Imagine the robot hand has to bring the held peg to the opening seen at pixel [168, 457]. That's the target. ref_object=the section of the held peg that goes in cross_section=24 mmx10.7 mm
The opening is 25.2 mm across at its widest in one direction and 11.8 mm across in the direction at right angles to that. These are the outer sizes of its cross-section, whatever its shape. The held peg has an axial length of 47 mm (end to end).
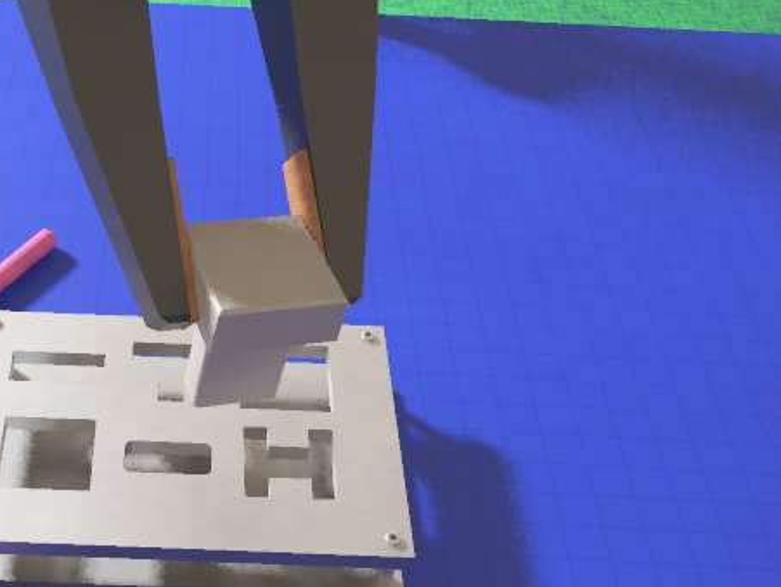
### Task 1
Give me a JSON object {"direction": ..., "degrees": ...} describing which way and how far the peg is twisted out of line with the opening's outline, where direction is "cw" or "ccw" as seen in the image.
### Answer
{"direction": "ccw", "degrees": 18.0}
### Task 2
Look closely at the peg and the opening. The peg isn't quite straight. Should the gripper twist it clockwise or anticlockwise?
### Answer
clockwise
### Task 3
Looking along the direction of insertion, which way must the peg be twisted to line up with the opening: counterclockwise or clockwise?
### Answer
clockwise
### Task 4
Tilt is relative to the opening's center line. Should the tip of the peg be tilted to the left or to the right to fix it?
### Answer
The tip should be tilted to the right.
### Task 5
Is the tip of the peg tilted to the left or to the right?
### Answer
The tip is tilted to the left.
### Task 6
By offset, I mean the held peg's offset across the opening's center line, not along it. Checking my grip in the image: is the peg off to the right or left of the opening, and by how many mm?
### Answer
Right, 15.9 mm
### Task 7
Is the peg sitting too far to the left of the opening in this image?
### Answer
No
